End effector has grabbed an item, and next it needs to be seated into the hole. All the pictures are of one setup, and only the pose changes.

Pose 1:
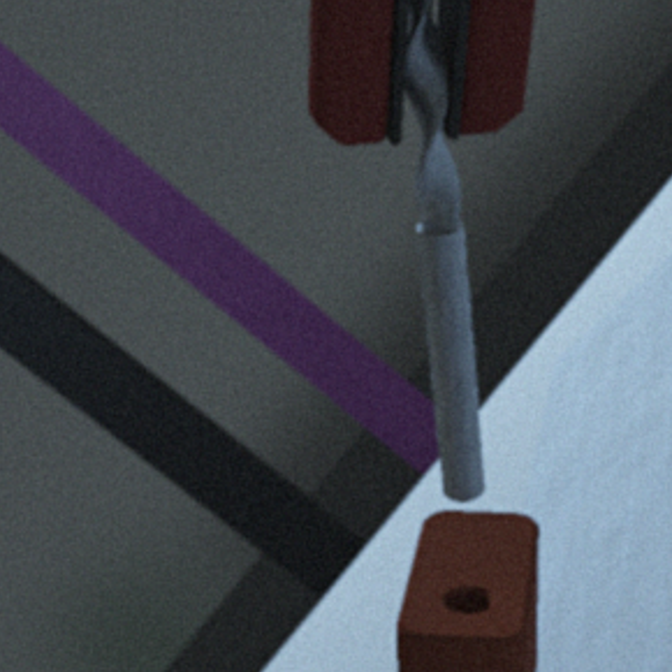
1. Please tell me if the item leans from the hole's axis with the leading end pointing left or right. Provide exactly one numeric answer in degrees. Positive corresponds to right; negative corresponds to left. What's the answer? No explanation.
+4

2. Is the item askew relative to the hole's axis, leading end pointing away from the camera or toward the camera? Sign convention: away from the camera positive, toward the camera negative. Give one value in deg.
+6
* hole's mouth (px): [468, 599]

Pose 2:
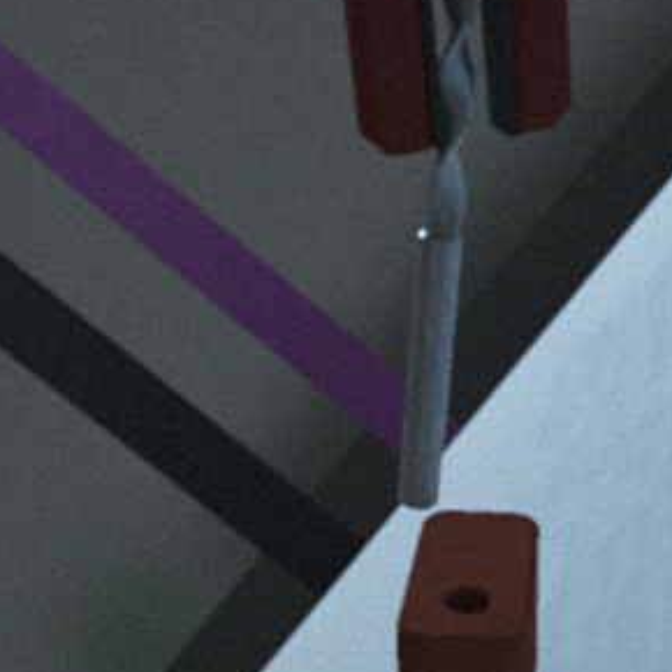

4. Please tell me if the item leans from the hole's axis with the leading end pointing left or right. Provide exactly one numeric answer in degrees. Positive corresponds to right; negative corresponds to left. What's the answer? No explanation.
-5

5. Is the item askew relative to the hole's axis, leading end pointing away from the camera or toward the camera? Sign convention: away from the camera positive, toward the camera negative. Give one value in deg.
-2
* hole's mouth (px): [468, 599]

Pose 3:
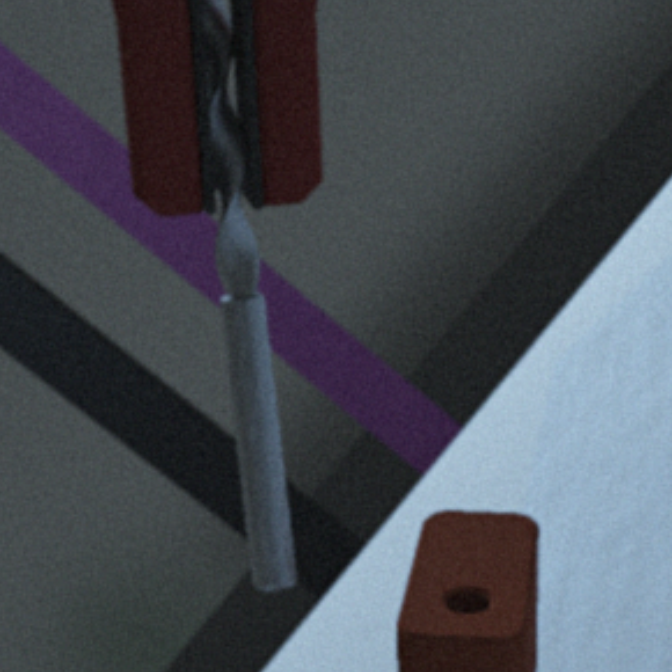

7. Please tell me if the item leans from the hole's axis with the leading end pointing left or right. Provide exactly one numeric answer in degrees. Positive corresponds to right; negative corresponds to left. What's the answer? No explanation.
+4

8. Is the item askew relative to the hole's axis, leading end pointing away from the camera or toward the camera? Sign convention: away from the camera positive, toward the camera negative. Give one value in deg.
-16
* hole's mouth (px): [468, 599]

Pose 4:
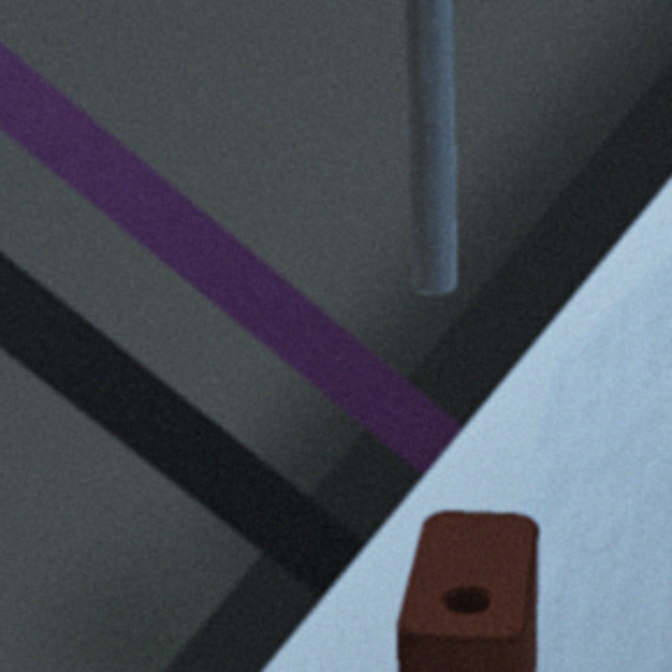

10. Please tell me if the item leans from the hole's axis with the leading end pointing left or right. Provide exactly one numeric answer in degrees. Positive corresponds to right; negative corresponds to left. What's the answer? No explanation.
+1

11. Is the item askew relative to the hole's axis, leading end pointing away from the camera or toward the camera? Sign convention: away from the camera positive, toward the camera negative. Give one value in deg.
0
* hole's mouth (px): [468, 599]

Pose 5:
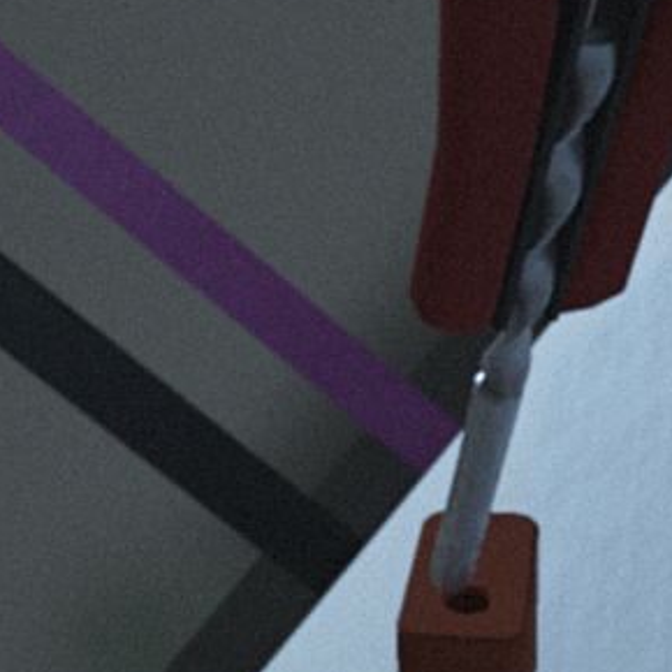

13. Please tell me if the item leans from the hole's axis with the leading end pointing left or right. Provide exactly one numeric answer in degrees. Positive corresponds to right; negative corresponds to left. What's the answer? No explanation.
-9

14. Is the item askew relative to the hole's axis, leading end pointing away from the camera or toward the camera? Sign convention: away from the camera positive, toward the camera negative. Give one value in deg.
+25
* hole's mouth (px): [468, 599]
